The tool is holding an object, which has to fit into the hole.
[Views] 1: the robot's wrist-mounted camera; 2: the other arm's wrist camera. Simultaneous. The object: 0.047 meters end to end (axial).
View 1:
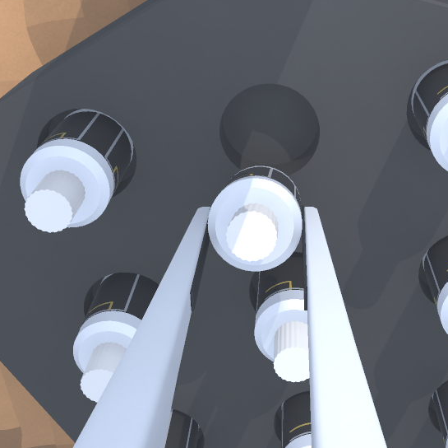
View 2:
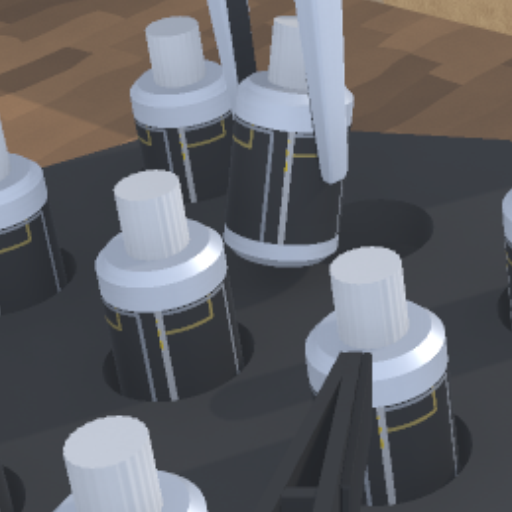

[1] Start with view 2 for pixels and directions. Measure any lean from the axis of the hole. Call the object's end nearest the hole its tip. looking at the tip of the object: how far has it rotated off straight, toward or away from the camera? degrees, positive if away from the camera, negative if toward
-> -10°
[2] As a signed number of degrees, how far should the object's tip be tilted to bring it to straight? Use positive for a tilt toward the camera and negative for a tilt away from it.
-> -10°
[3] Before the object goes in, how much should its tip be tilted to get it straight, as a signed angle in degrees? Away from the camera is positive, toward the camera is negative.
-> +10°
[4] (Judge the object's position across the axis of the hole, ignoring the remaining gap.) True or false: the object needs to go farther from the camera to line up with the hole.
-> True
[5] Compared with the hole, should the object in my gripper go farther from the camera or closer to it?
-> It should go farther from the camera.
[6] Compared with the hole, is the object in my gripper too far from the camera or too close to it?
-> It's too close to the camera.
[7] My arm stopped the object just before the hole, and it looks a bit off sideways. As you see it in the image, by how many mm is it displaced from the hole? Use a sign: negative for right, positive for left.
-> +17.9 mm
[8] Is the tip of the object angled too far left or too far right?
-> Too far left
